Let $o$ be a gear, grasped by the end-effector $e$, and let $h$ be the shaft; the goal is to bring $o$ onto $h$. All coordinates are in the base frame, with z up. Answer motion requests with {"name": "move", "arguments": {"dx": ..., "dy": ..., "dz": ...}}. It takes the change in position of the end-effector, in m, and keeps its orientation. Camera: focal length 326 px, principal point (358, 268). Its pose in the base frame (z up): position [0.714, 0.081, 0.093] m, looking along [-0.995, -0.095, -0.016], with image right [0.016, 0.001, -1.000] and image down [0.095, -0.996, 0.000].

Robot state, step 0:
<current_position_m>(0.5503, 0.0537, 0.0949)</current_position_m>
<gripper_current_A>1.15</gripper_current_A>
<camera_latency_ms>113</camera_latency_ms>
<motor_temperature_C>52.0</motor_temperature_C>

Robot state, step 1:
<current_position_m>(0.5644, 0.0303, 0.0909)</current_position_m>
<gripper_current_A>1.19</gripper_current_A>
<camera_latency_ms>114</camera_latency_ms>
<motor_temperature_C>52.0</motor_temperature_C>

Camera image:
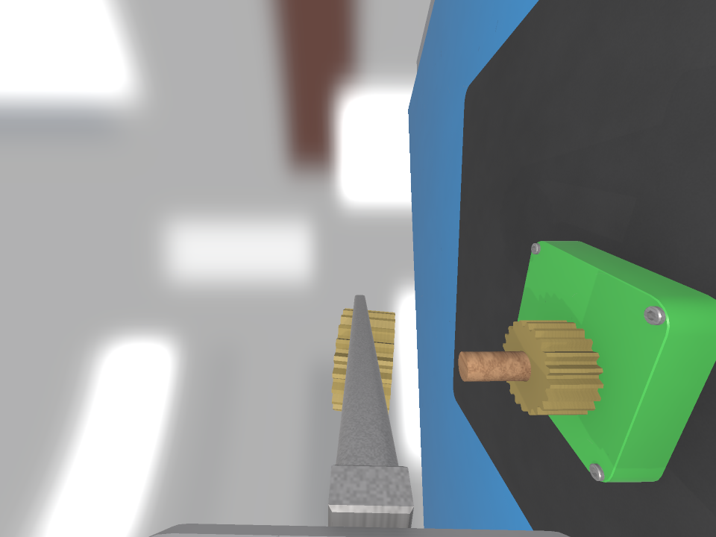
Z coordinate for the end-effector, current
0.0909 m

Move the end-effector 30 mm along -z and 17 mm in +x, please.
{"name": "move", "arguments": {"dx": 0.0170, "dy": 0.0000, "dz": -0.0300}}

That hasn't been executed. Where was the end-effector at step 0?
(0.5503, 0.0537, 0.0949)
